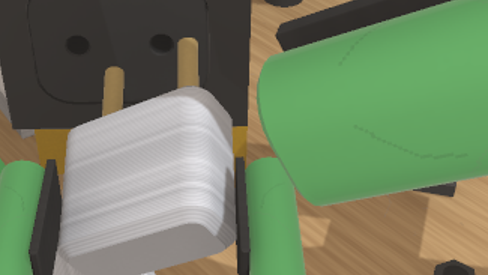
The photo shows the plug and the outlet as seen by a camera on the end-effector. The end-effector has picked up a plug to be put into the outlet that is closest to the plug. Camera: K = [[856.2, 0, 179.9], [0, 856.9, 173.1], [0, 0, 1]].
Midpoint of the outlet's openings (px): [119, 45]
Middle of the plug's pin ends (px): [150, 57]
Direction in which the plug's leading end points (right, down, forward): [0.00, -0.83, 0.56]
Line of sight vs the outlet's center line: 33 degrees
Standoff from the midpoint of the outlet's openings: 5.7 mm
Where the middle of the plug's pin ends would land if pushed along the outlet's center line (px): [151, 43]

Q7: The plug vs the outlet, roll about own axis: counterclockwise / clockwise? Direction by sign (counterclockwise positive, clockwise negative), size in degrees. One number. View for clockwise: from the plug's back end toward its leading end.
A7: 28

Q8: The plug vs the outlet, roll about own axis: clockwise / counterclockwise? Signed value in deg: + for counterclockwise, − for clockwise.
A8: 28

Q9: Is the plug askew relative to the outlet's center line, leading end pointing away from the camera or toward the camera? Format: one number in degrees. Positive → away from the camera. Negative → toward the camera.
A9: -15

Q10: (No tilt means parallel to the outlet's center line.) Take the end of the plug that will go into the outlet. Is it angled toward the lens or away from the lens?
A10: Toward the lens

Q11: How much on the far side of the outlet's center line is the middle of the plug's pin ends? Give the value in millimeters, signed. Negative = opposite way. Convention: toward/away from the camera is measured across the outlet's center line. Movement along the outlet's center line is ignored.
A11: -1.4

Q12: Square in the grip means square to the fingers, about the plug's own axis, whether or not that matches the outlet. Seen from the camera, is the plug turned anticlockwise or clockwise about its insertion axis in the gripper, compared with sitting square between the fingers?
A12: Anticlockwise

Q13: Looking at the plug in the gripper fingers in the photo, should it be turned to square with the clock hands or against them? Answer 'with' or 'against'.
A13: with

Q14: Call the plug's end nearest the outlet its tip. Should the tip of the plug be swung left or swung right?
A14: It should be swung right.

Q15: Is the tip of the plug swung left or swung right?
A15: It's swung left.

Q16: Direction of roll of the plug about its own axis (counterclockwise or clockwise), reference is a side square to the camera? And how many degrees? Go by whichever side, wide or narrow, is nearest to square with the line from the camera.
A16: Counterclockwise, 32 degrees
